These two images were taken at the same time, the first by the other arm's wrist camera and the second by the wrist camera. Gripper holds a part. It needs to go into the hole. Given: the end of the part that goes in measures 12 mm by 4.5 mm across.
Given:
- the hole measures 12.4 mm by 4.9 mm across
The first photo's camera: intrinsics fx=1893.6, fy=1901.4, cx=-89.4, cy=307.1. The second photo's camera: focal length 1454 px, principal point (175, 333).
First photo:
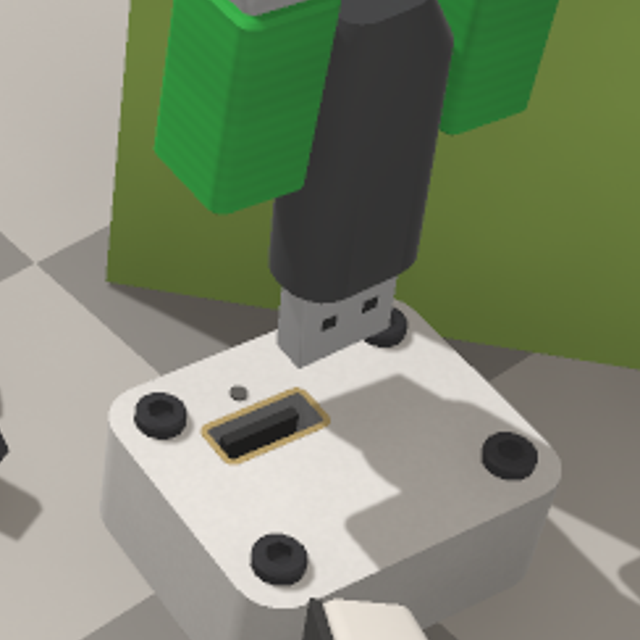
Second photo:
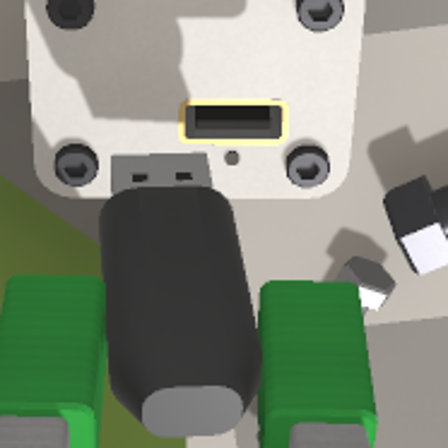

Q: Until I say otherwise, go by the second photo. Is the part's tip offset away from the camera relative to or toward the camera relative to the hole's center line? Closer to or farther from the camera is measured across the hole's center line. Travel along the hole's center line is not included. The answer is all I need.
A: away

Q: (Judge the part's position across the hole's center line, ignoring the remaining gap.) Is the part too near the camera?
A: No

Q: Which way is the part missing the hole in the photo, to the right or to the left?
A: It's missing it to the left.

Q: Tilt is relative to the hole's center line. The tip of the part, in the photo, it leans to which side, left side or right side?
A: left
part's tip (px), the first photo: (332, 336)
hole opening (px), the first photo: (265, 425)
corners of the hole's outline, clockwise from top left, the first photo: (205, 430), (299, 391), (325, 420), (231, 461)
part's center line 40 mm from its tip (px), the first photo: (370, 49)
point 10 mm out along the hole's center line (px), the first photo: (277, 362)
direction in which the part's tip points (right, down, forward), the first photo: [0.07, 0.69, 0.72]
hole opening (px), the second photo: (233, 122)
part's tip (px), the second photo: (158, 168)
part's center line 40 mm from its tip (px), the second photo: (186, 371)
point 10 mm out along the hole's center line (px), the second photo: (236, 163)
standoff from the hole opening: 7.1 mm
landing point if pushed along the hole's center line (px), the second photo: (158, 139)
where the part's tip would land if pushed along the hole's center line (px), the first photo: (323, 381)

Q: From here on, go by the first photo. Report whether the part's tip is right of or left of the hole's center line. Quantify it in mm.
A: right, 5.2 mm
